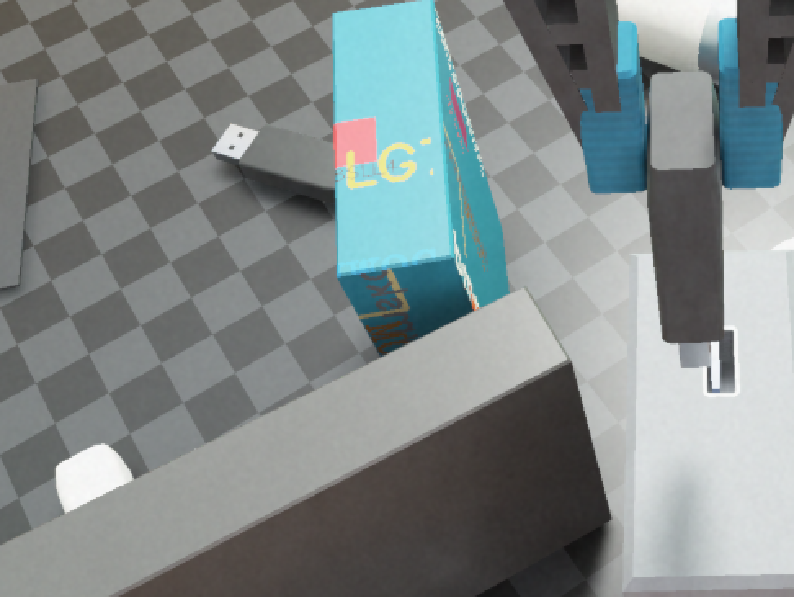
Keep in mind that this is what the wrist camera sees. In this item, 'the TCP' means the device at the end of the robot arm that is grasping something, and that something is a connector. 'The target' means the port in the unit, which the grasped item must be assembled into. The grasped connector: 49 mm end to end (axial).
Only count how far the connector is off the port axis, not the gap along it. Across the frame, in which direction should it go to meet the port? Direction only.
right
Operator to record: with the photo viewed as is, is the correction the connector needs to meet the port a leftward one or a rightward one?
Rightward
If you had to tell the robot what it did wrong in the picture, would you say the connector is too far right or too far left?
I'd say it's too far left.
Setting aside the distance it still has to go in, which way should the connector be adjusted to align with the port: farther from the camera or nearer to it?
Farther
